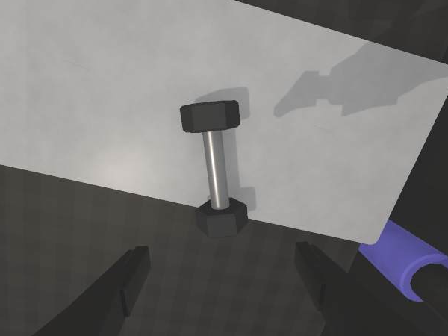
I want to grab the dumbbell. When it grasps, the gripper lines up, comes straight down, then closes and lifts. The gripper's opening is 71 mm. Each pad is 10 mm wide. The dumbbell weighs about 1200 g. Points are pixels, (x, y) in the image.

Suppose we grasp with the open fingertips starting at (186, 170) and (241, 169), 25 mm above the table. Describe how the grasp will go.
It's held firmly, and lifts cleanly.
